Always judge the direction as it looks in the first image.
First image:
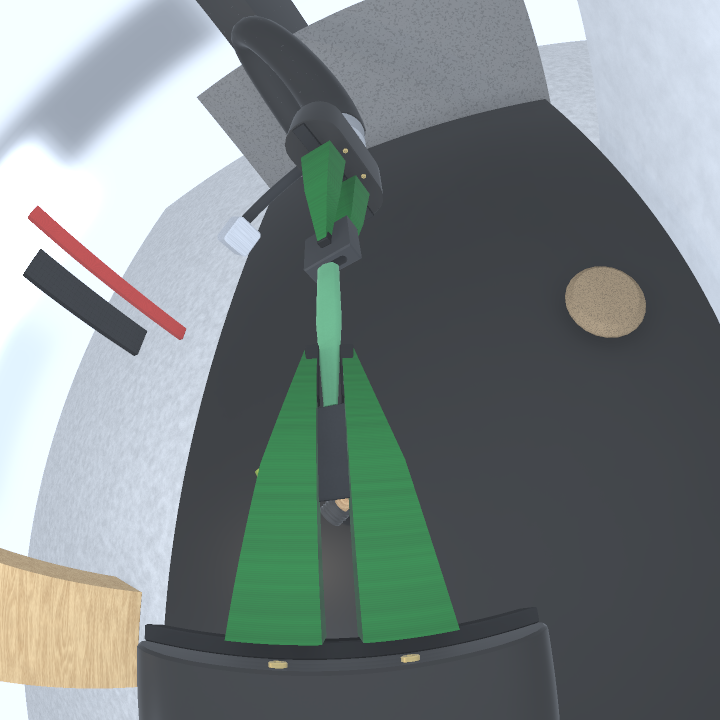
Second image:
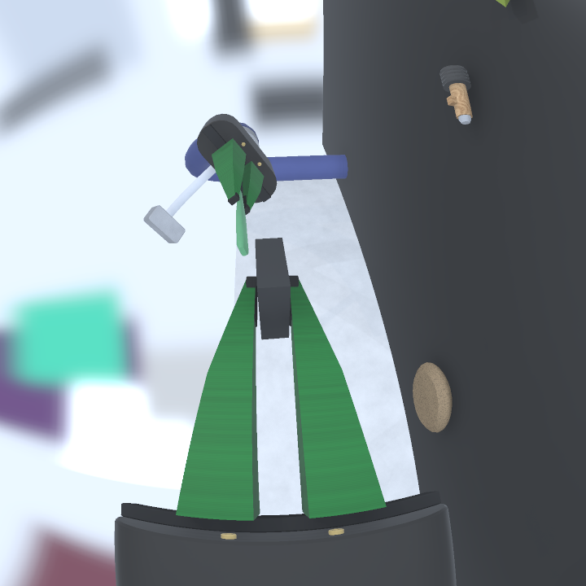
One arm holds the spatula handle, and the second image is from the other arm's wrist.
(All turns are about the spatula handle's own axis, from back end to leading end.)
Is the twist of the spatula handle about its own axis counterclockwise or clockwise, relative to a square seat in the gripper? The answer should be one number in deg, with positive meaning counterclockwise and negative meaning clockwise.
17
